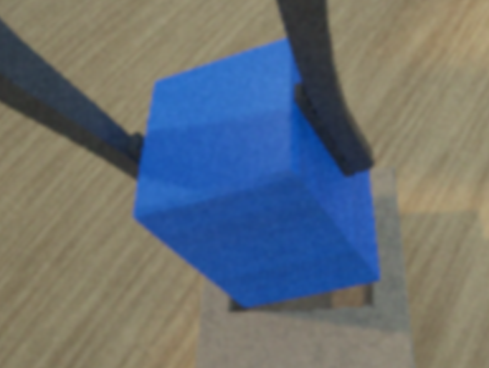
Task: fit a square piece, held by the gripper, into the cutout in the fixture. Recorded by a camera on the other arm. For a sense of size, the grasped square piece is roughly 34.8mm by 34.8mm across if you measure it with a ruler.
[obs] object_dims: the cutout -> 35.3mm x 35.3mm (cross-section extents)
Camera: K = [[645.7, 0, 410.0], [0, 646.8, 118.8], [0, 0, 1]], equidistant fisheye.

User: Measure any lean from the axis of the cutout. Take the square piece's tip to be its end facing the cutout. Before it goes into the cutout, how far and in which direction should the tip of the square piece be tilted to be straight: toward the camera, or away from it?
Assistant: 3° toward the camera

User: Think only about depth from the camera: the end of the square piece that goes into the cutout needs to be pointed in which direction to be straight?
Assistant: Toward the camera

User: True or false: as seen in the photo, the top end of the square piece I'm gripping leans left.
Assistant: True

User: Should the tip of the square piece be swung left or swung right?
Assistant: It should be swung left.

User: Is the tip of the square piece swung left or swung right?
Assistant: It's swung right.

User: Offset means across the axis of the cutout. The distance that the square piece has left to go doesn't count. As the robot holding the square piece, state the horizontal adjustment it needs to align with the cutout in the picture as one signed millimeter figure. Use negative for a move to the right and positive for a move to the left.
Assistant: +2.8 mm

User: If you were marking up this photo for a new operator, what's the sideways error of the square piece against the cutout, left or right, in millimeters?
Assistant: Right, 2.8 mm
